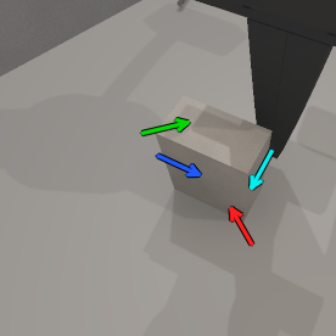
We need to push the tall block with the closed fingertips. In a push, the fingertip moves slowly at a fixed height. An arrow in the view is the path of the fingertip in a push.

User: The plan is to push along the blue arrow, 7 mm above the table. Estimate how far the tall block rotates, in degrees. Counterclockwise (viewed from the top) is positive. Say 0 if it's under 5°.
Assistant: 0
